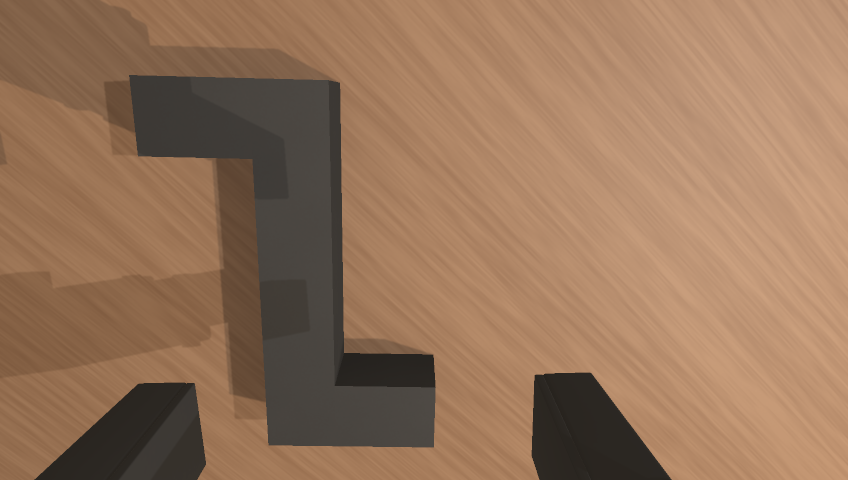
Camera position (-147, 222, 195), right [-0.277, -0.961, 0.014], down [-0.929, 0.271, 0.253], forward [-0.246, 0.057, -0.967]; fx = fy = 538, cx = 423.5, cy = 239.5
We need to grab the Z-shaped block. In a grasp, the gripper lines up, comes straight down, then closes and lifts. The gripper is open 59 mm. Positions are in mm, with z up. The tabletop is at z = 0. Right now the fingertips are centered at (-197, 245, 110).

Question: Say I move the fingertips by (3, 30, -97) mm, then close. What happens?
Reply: It's held firmly, and lifts cleanly.
